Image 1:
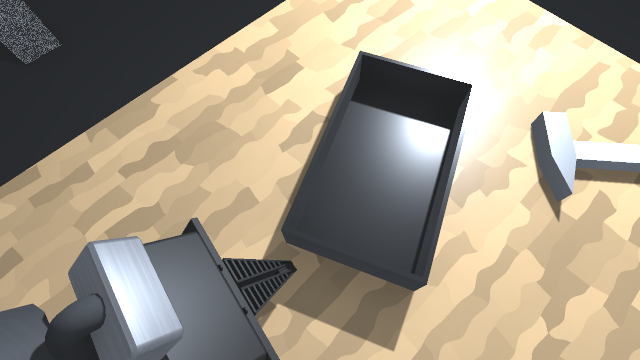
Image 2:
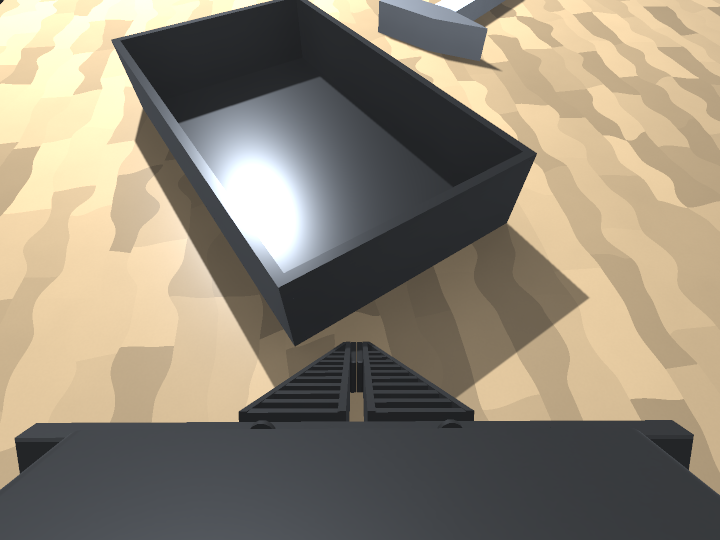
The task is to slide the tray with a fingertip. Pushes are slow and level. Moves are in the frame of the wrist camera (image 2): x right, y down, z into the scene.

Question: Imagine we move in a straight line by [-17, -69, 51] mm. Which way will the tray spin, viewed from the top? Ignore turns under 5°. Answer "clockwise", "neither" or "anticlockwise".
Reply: neither

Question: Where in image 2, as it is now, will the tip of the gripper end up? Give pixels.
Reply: [322, 190]
